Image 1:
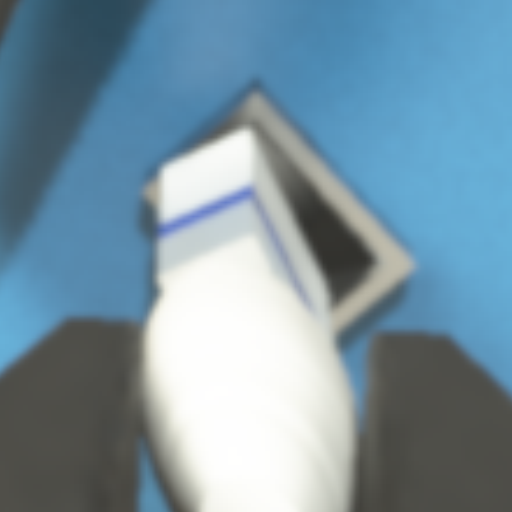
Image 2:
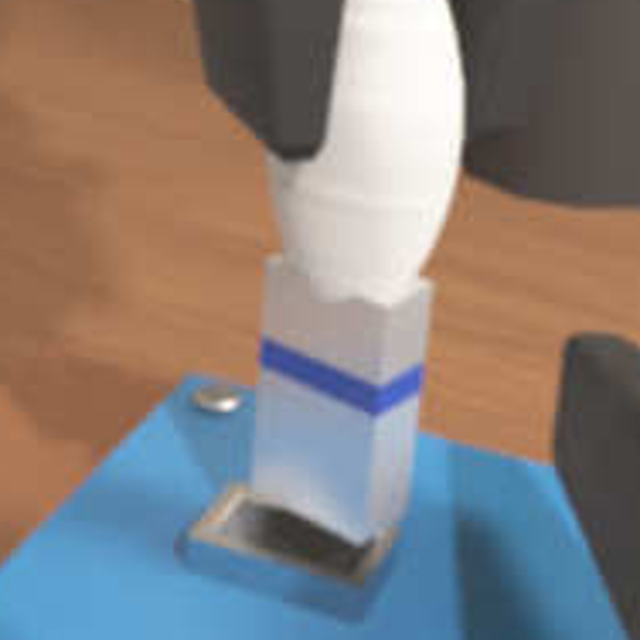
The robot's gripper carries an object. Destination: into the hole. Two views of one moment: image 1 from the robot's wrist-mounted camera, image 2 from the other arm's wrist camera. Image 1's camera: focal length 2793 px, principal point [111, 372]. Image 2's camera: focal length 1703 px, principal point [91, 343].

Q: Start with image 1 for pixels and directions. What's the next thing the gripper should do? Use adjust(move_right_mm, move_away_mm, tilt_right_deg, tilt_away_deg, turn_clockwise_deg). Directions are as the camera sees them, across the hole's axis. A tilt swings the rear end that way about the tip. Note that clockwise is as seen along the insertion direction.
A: adjust(2.1, 1.3, 0, 0, -17)

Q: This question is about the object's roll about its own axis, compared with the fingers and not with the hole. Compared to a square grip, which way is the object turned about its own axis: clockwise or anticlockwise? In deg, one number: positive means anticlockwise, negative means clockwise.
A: +27
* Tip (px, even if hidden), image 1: [245, 225]
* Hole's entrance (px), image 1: [279, 228]
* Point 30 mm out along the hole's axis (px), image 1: [291, 404]
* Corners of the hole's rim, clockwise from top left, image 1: [178, 193], [254, 127], [380, 264], [304, 327]
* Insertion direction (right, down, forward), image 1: [0.04, -0.36, 0.93]
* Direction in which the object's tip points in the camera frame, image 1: [0.04, -0.36, 0.93]
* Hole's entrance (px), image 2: [294, 531]
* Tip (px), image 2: [327, 504]
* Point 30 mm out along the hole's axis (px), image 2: [321, 198]
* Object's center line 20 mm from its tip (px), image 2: [347, 285]
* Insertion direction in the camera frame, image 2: [-0.01, 0.88, 0.48]
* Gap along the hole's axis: 0.30 cm
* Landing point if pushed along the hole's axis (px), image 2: [324, 534]
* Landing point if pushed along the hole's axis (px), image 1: [245, 211]
